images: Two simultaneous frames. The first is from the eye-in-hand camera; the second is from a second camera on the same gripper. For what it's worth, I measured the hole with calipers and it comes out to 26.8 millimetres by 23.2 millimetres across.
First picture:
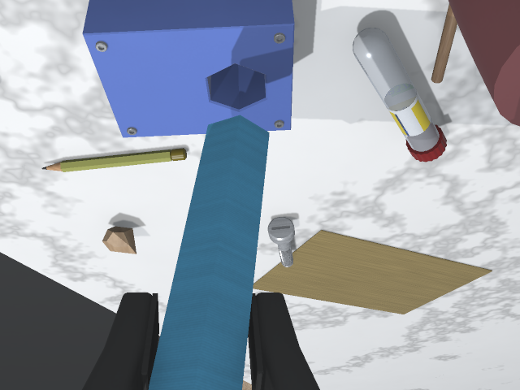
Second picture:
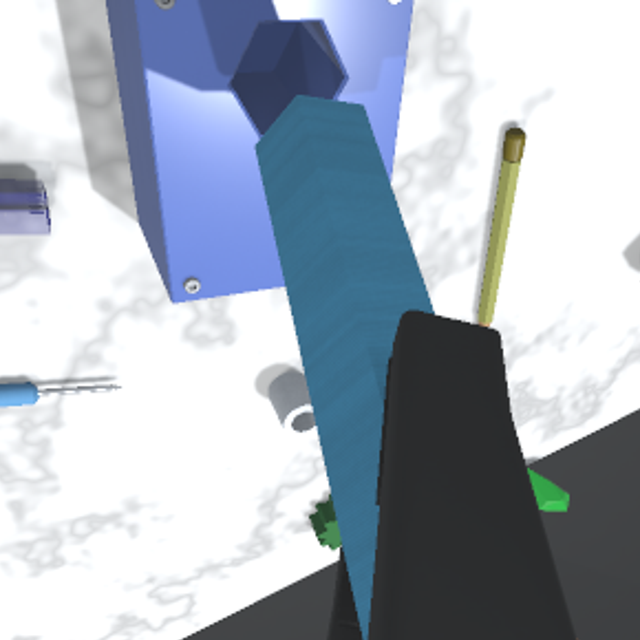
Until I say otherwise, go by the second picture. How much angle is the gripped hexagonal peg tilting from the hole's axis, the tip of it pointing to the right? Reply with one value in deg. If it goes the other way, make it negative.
11
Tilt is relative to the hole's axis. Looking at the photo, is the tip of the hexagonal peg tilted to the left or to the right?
To the right.
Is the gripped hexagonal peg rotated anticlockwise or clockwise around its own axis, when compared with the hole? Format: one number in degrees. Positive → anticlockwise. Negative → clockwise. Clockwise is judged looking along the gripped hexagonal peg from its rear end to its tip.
-7
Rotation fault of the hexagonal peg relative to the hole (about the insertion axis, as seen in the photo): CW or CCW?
CW
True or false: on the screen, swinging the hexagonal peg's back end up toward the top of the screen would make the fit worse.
False
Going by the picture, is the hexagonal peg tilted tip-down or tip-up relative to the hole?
tip-up
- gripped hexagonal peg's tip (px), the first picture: (237, 141)
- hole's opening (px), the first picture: (237, 89)
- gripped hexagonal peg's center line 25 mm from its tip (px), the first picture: (229, 191)
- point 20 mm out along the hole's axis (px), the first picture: (237, 126)
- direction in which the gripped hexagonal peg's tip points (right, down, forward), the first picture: [0.08, -0.74, 0.67]
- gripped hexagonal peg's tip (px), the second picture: (319, 154)
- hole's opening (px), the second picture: (290, 81)
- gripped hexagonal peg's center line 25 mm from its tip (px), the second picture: (343, 238)
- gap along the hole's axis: 31.1 mm
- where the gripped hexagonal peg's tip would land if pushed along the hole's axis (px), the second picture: (270, 82)
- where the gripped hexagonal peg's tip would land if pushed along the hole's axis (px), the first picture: (236, 80)
